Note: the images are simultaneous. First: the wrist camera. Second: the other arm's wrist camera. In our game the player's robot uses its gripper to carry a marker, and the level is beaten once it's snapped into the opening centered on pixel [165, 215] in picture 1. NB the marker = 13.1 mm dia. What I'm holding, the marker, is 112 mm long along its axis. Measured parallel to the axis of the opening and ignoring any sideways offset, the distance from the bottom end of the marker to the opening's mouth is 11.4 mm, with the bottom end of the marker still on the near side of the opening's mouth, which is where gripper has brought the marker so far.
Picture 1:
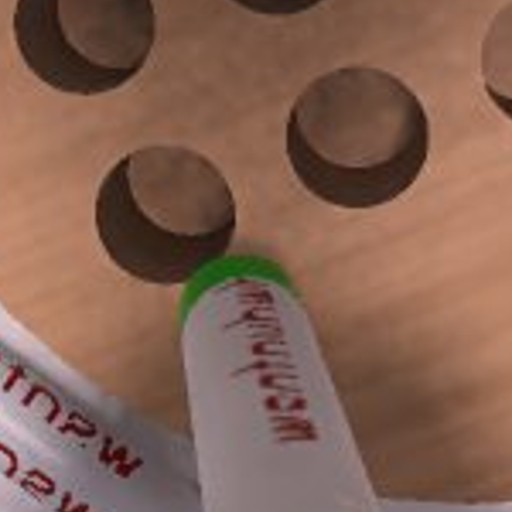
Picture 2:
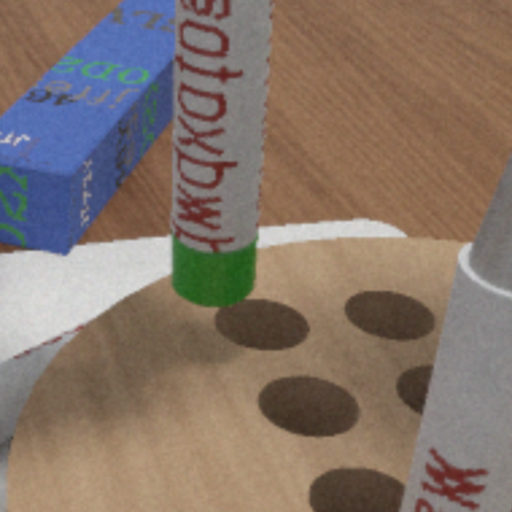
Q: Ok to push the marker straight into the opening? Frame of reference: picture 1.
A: No. Swing the marker's tail end 7 degrees to the left and 3 degrees toward the top of the picture, pivoting on its leading end. Move the marker 9 mm to the left and 8 mm toward the top of the picture. Then push it straight in.
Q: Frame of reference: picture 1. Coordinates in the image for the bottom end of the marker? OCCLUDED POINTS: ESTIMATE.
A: (239, 311)
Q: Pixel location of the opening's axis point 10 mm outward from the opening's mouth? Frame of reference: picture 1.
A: (155, 230)
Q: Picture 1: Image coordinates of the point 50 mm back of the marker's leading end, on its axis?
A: (280, 473)
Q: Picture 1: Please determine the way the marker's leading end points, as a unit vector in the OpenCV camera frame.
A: [-0.09, -0.22, 0.97]
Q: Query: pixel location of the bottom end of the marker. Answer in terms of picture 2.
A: (212, 285)
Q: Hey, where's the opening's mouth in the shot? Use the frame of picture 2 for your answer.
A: (261, 323)
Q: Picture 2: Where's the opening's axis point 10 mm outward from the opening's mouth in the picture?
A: (268, 271)
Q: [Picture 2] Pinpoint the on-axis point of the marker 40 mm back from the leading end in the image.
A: (221, 58)
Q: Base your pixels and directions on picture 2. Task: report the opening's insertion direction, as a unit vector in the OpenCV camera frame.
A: [-0.07, 0.73, 0.67]
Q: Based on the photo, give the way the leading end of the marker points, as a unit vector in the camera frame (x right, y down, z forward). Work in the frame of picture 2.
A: [-0.01, 0.65, 0.76]
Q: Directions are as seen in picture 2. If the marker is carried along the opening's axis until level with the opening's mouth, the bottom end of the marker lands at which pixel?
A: (205, 346)
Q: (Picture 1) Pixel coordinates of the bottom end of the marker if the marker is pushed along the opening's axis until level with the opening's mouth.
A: (246, 289)
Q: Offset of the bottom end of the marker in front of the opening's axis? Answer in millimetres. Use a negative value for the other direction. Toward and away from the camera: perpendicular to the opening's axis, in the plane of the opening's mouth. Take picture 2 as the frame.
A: +9
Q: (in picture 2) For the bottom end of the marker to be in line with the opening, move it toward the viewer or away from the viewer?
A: away
